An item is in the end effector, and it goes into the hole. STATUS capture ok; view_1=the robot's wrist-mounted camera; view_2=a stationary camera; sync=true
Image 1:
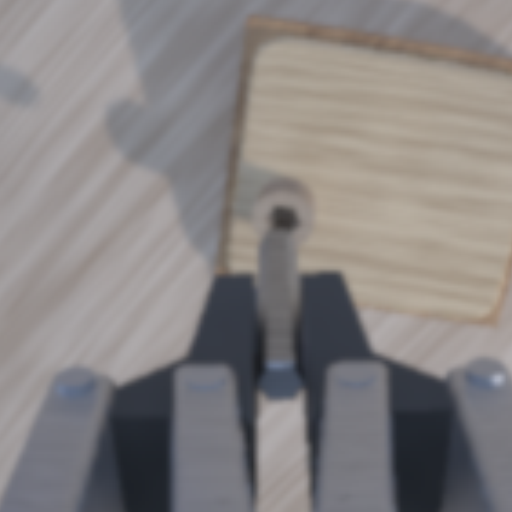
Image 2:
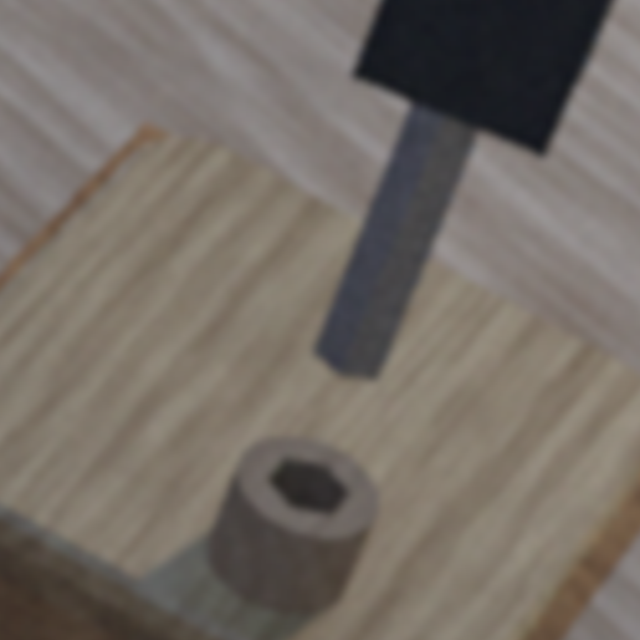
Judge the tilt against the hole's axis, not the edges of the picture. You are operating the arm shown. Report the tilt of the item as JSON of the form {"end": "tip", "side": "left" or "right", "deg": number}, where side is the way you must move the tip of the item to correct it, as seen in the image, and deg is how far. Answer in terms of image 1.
{"end": "tip", "side": "right", "deg": 5}
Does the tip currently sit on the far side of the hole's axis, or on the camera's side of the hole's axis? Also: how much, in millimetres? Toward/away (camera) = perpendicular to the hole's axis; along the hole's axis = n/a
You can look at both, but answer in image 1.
camera's side, 1.0 mm
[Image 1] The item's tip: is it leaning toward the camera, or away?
away
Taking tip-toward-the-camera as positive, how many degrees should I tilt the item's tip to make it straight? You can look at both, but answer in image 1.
2 degrees
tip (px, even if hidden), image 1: (277, 243)
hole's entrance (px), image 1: (282, 221)
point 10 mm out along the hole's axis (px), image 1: (278, 238)
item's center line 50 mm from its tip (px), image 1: (280, 379)
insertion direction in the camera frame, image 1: [0.09, -0.38, 0.92]
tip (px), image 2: (348, 359)
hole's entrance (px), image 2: (308, 486)
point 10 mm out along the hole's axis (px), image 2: (342, 404)
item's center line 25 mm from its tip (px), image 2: (439, 131)
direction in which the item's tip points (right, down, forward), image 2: [-0.35, 0.79, 0.50]
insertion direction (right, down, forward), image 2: [-0.34, 0.74, 0.58]
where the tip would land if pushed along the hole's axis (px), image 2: (299, 481)
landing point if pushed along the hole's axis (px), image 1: (283, 216)
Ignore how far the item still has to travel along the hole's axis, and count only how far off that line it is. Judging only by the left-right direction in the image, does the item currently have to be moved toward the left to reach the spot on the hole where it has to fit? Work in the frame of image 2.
No
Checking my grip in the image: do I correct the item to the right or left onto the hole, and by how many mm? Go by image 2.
Right, 1.0 mm
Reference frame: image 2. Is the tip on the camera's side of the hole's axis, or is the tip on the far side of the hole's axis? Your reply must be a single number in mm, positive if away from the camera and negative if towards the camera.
+0.2
